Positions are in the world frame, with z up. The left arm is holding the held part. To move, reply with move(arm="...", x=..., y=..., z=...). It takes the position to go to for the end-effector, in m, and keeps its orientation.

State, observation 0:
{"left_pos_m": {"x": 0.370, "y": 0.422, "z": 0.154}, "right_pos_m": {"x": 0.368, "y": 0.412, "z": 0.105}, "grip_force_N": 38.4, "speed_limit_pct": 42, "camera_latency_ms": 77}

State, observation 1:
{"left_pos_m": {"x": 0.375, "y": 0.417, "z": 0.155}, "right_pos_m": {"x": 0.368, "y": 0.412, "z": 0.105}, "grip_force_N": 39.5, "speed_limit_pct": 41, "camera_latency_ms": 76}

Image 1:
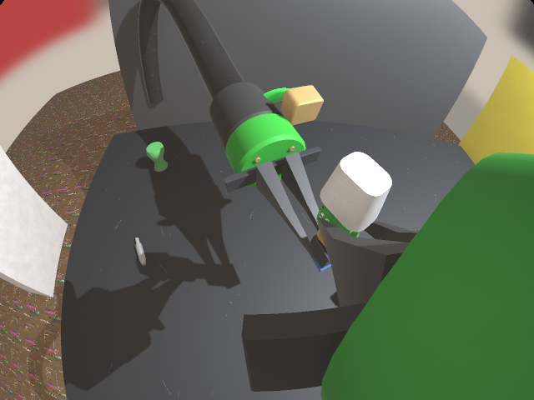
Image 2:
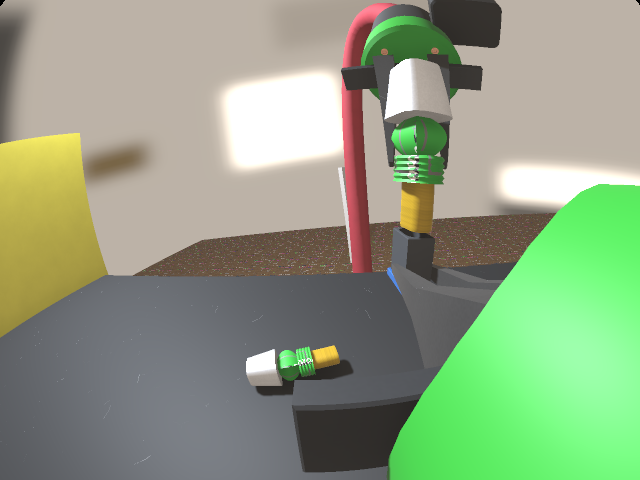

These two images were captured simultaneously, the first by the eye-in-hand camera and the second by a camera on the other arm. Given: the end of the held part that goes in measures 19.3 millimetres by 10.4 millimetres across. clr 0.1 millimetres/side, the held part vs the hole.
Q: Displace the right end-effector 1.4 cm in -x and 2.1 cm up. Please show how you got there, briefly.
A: Now at {"x": 0.368, "y": 0.412, "z": 0.105}
Move by {"x": -0.014, "y": 0.000, "z": 0.021}
x: 0.368 - 0.014 = 0.354
y: 0.412 + 0.000 = 0.412
z: 0.105 + 0.021 = 0.126
=> move(arm="right", x=0.354, y=0.412, z=0.126)
